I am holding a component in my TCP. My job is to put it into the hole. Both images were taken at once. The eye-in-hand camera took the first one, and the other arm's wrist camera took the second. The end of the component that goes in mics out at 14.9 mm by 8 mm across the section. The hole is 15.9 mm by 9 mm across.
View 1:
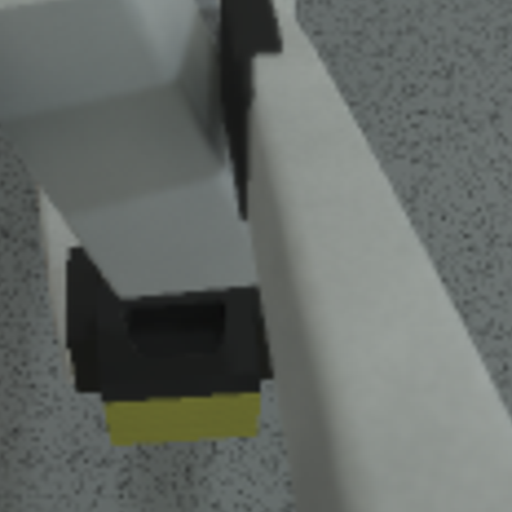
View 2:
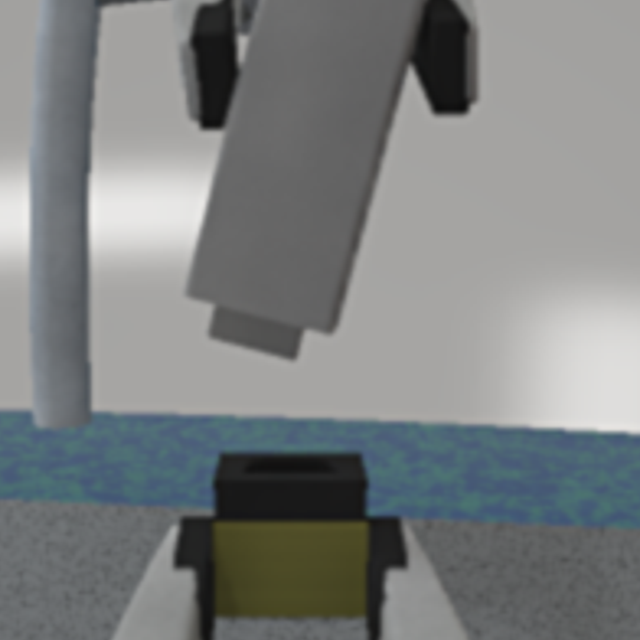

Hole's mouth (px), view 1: [176, 328]
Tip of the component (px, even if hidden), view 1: [210, 259]
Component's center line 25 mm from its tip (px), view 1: [157, 168]
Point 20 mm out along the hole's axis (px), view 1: [169, 262]
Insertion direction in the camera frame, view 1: [0.07, 0.67, 0.74]
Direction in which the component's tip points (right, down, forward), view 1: [0.32, 0.62, 0.72]
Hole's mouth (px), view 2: [290, 465]
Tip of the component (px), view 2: [254, 346]
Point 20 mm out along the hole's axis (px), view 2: [290, 346]
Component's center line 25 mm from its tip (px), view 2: [292, 197]
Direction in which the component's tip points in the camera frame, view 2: [-0.25, 0.92, 0.29]
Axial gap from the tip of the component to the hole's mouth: 19.9 mm
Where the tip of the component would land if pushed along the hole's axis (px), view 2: [255, 465]
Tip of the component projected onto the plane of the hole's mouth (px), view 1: [213, 324]
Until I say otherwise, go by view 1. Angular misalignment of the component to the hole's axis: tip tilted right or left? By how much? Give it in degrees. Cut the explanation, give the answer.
15° right
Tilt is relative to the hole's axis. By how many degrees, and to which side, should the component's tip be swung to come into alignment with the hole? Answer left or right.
15 degrees, left
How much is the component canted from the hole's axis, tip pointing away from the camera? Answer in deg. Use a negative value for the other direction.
0
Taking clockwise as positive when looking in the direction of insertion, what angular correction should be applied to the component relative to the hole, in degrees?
-6°
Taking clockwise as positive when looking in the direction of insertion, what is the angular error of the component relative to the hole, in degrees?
6°
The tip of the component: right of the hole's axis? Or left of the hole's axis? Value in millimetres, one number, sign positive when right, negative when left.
5.9
